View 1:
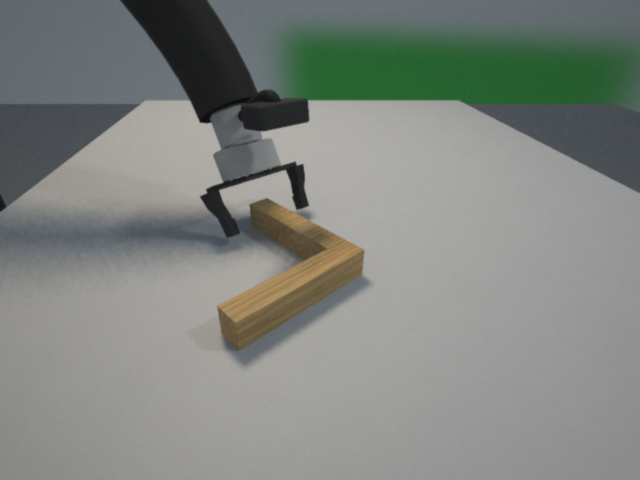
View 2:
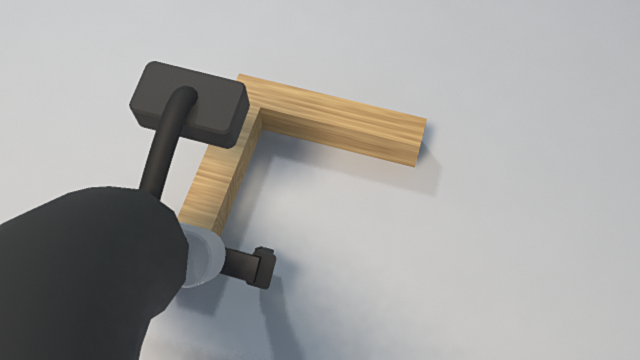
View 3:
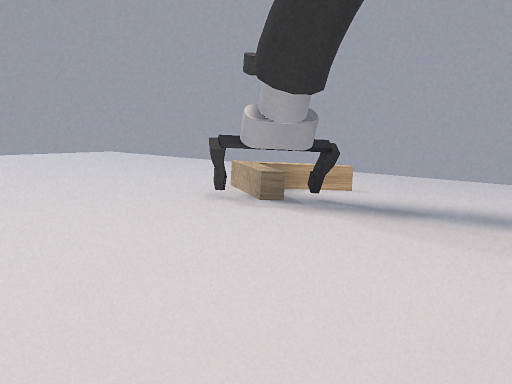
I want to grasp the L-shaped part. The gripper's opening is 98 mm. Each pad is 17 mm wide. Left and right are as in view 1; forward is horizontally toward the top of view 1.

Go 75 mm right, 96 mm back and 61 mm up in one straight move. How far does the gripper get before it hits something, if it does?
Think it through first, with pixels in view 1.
Path of the gripper's tip: [270, 220] to [334, 214]
Height above the table: 12 mm to 73 mm
Nothing is in the way.
Answer: All the way
